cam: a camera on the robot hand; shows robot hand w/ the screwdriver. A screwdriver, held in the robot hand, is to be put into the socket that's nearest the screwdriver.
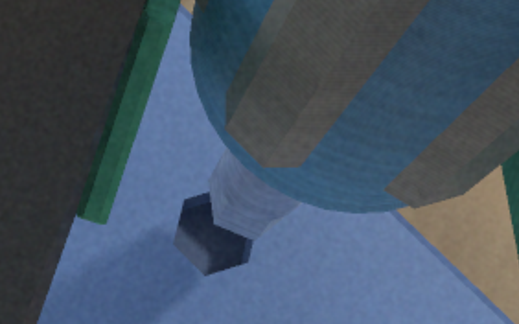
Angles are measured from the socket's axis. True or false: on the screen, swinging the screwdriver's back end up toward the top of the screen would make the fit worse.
True

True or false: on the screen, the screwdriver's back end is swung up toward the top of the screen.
True

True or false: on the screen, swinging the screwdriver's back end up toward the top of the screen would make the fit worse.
True

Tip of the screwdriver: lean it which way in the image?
Right

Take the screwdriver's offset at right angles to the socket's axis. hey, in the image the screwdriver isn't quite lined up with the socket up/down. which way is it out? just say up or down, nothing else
up

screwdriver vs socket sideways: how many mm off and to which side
1.5 mm, right

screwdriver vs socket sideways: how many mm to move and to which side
1.5 mm, left

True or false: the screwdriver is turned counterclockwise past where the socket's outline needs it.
True

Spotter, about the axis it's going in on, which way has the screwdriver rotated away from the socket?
Counterclockwise
